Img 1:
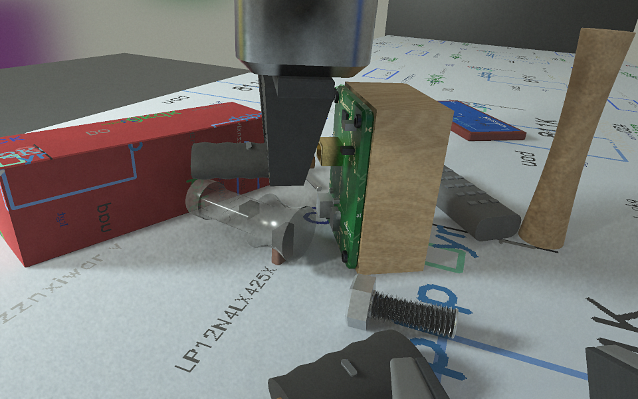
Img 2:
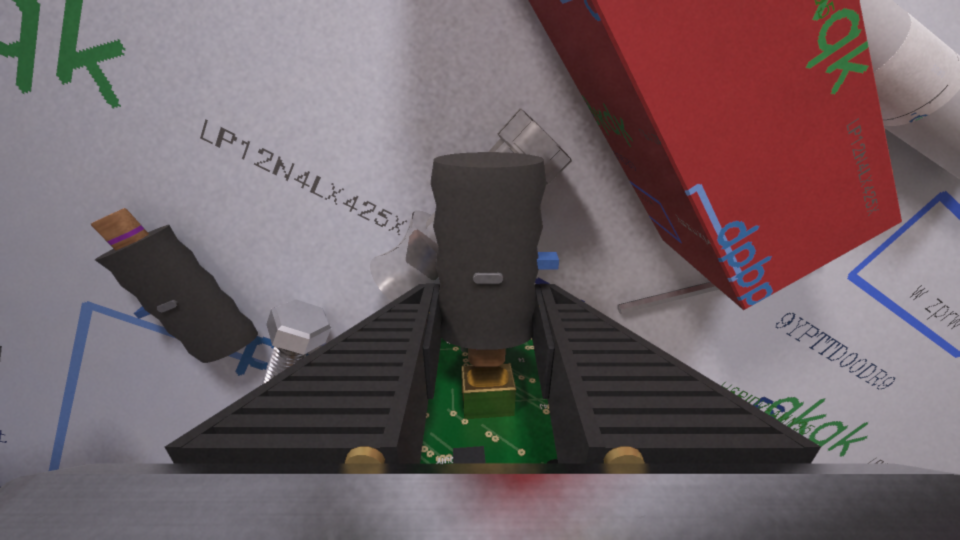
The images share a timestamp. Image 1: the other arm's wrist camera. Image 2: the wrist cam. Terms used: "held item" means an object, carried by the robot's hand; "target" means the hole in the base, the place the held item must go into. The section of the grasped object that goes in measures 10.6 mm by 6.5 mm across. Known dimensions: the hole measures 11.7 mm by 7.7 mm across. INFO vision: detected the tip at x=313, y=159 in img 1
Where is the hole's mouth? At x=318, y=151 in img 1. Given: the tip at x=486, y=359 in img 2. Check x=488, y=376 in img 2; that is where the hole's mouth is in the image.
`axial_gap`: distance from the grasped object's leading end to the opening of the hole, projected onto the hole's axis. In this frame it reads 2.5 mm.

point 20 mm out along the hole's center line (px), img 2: x=488, y=318
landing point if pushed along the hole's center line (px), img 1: x=318, y=159
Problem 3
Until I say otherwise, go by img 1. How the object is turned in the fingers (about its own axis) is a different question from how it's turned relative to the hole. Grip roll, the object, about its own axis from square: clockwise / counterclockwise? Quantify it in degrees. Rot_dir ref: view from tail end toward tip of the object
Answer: 0°
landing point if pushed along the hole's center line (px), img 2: x=486, y=365
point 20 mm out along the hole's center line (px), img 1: x=278, y=151
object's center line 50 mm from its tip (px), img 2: x=488, y=190
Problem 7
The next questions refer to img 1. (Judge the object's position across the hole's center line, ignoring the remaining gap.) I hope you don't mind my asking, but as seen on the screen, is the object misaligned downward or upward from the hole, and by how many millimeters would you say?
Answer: Downward, 4.1 mm
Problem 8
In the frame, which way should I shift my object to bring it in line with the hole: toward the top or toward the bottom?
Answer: top
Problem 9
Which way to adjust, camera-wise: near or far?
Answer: Near.
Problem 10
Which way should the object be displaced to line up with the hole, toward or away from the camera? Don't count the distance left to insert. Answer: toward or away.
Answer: toward
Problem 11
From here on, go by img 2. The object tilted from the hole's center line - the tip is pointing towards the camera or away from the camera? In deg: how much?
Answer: 0°
